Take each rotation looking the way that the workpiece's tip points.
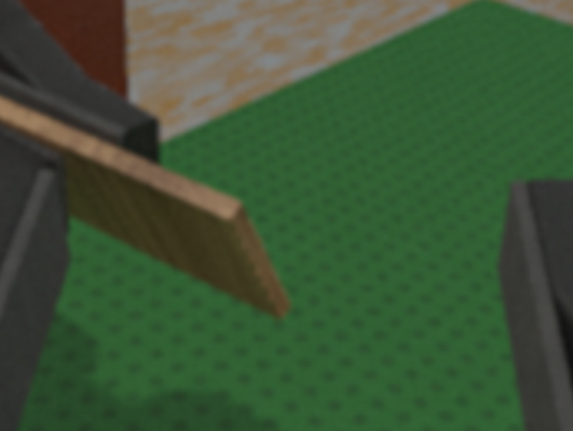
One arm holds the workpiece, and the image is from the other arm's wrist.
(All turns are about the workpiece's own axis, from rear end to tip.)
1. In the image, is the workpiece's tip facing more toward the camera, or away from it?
toward

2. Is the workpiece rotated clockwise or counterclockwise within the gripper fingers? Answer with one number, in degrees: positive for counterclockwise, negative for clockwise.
-26.6
